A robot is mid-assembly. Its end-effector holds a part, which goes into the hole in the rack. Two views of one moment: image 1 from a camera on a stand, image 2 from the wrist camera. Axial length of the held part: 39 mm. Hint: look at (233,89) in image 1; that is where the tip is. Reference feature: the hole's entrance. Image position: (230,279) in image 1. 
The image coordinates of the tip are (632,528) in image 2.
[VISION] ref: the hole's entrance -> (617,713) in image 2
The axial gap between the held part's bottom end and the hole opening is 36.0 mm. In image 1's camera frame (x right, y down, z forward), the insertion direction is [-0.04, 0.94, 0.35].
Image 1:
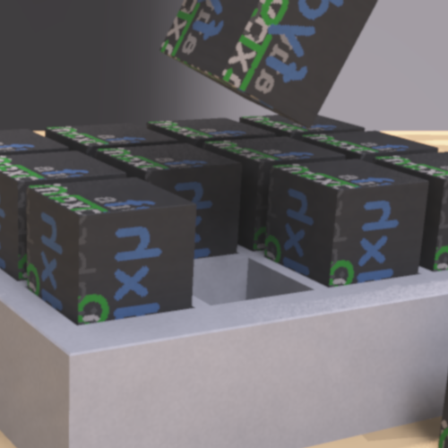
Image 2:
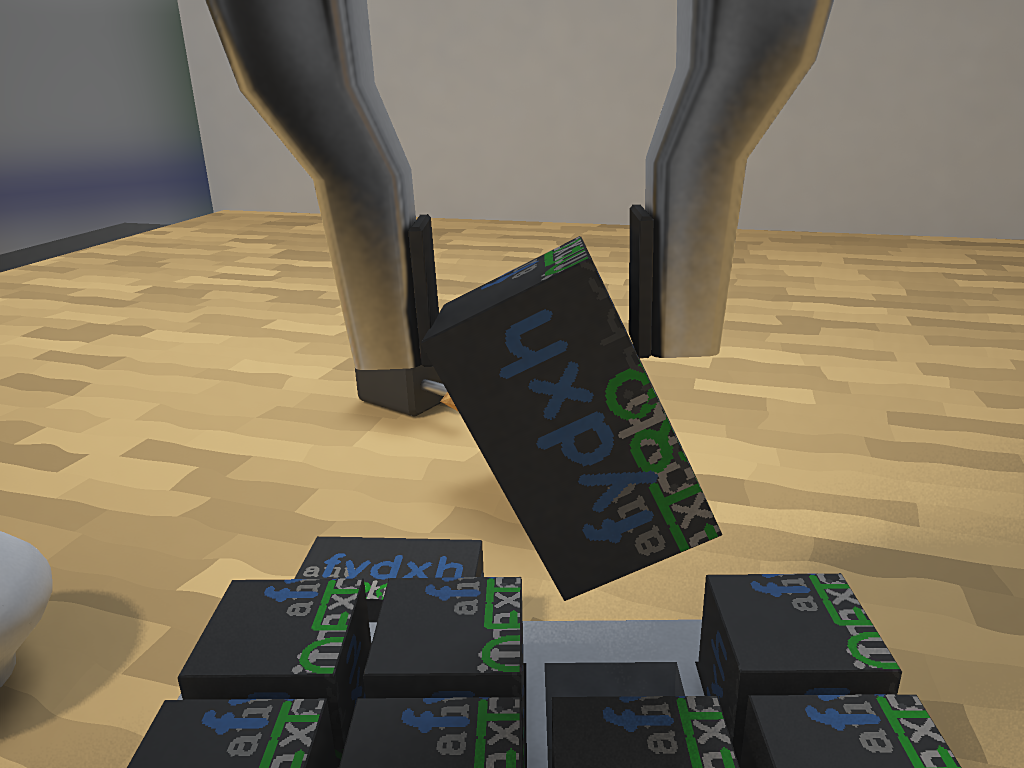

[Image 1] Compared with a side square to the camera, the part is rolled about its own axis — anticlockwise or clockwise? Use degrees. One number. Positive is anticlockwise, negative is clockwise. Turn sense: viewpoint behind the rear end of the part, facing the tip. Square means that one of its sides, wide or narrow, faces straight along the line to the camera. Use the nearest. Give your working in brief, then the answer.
Across its tip, its midline runs from (187,64) to (276,113)
Square to the camera, that would run from (179,61) to (287,118)
So it's rolled about 34° anticlockwise
Answer: +34
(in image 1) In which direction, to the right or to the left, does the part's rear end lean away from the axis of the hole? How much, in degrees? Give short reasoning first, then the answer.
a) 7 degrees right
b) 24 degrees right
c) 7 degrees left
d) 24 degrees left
Tip at (233,89)
10 mm back along its center line: (259,39)
If it were straight, that would be at (236,33)
The difference has a component of 23.1 px to the right
At about 5.57 px/mm, that's 23.1 / 5.57 = 4.1 mm
Its rear end leans asin(4.1 / 10) = 24° that way, so its tip points to the left
Answer: b
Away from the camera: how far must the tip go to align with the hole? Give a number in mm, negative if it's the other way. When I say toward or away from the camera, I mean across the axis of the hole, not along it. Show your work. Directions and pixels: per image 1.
Image 1: tip at (233,89), hole at (230,279)
Image 2: tip at (632,528), hole at (617,713)
Let g be the gap along the axis, d the offset away from image 1's camera, and s the offset to the right in image 1
s ≈ -1.5 mm
In image 1 it looks 34.5 mm out along the axis: 0.95 g + 0.3 d = 34.5
In image 2 it looks 24.5 mm out along the axis: 0.7 g - 0.65 d + 0.3 s = 24.5
Solving: g = 36.1 mm, d = 0.5 mm
Answer: -0.5
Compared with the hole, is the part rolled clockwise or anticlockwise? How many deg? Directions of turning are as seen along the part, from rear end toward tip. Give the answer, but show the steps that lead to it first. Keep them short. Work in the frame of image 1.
Across its tip, its midline runs from (187,64) to (276,113)
Matched to the hole, that would run from (187,64) to (276,113)
So it's rolled about 0°
Answer: 0 degrees
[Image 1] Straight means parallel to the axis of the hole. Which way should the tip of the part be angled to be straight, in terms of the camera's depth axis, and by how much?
Away from the camera, 10°
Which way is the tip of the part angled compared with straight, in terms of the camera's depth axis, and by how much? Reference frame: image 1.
Toward the camera, 10°
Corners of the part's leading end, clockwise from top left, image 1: (159,50), (219,78), (309,129), (245,99)
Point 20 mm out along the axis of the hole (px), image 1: (236,177)
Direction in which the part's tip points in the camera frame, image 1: [-0.46, 0.87, 0.18]
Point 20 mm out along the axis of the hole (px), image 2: (621,613)
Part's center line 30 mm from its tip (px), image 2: (539,346)
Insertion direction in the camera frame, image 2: [0.02, 0.92, 0.39]
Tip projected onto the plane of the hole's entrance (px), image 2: (624,719)
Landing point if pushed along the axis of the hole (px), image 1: (223,278)
